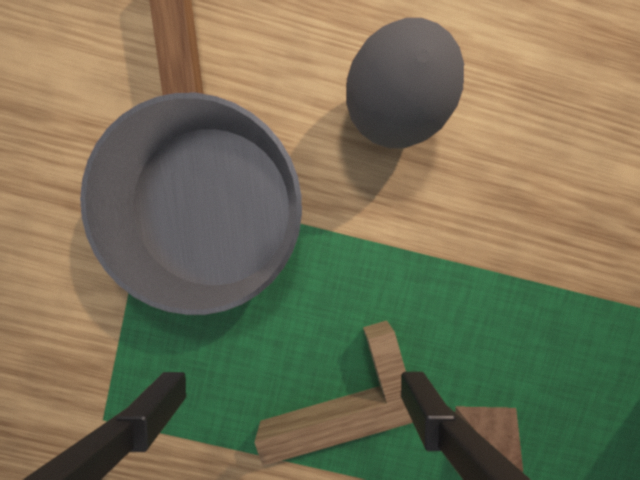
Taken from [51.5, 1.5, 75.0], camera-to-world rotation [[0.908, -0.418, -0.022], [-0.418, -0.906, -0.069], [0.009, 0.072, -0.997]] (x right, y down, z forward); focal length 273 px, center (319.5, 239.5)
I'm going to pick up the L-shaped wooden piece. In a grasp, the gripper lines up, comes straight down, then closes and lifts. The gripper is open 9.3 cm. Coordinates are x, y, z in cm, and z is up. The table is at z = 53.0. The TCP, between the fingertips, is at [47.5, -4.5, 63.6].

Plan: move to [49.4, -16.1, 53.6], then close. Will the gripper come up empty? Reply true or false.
true
